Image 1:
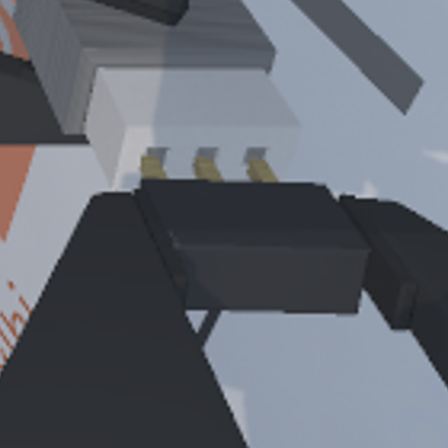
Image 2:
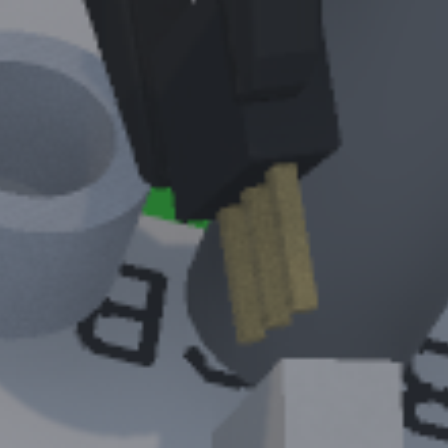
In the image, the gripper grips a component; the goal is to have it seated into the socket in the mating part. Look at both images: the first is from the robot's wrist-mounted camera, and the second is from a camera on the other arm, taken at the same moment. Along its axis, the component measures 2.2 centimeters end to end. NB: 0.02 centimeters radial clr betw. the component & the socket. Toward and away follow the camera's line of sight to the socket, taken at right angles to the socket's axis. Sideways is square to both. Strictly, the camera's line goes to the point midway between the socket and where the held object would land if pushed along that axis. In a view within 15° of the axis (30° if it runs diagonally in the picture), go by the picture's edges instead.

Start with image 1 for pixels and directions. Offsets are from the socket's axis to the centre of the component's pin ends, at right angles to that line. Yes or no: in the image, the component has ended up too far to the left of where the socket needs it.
Yes
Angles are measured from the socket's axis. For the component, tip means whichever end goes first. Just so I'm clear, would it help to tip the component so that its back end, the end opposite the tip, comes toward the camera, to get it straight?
No
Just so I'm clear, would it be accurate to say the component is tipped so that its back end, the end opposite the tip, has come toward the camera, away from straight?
Yes
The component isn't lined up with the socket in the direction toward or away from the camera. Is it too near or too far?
Too near
